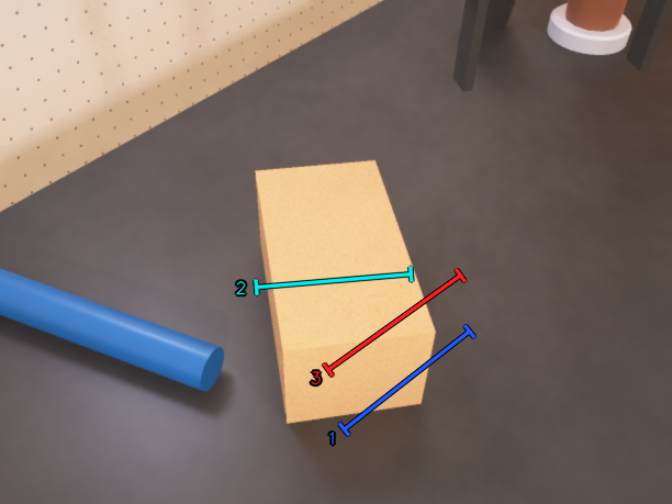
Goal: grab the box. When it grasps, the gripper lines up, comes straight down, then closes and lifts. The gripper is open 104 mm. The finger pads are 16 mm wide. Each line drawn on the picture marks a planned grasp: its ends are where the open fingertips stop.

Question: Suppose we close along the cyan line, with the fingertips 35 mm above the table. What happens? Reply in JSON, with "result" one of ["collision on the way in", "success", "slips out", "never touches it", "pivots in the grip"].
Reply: {"result": "success"}
